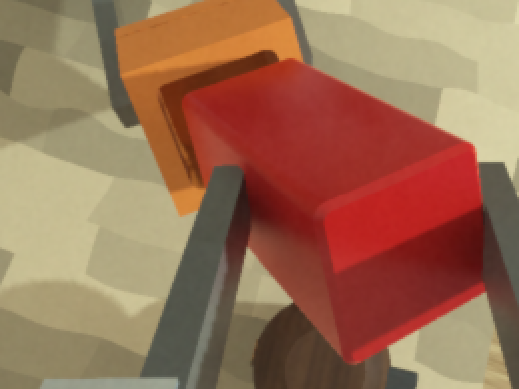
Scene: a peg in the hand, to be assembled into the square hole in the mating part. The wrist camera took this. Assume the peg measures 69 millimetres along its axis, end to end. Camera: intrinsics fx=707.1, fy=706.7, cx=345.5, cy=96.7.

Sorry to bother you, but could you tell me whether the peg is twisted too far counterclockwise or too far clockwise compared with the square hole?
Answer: Clockwise
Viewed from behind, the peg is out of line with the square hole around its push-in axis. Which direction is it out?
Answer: Clockwise
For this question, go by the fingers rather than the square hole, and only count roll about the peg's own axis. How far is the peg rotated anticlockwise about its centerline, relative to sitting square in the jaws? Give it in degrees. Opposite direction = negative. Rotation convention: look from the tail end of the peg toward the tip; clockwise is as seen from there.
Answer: 10
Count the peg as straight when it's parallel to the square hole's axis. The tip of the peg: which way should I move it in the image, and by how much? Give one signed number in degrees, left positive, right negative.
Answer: -12°
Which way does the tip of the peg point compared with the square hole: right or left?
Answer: Left
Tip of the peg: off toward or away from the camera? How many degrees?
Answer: Away, 3°
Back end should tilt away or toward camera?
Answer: away
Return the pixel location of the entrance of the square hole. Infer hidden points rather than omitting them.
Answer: (233, 120)
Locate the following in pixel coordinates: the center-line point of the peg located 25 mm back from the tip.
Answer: (297, 165)
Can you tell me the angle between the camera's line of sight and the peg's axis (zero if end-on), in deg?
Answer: 28 degrees
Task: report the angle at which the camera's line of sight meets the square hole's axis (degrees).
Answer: 27 degrees
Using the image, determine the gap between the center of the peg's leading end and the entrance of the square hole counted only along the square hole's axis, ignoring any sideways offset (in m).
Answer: 0.010 m
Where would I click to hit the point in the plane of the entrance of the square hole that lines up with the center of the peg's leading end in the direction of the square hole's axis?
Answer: (245, 115)
